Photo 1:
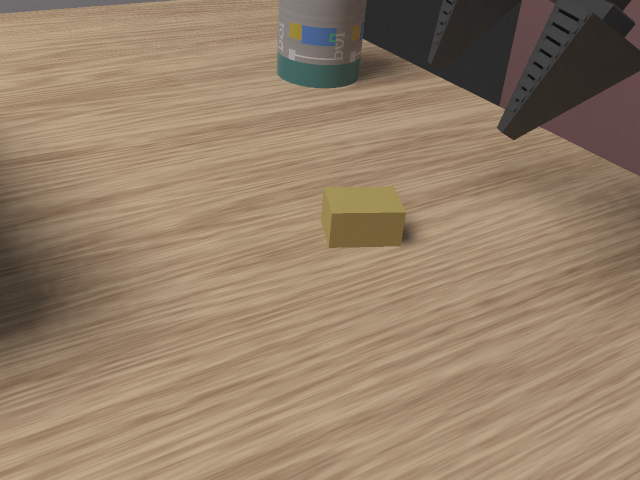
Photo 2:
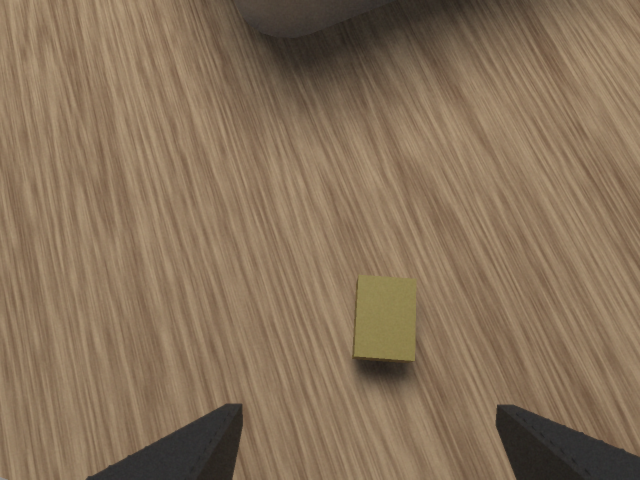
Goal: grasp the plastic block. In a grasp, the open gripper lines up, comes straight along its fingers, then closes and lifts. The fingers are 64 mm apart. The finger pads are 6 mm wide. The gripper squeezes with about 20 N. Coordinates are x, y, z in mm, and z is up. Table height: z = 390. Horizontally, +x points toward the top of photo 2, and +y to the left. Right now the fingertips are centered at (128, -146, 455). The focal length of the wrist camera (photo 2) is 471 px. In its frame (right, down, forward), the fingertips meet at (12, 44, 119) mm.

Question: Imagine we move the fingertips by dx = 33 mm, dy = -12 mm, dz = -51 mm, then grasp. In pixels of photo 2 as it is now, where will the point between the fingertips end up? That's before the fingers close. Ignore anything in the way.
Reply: (386, 313)

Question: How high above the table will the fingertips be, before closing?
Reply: 13 mm

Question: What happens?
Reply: It's held firmly, and lifts cleanly.
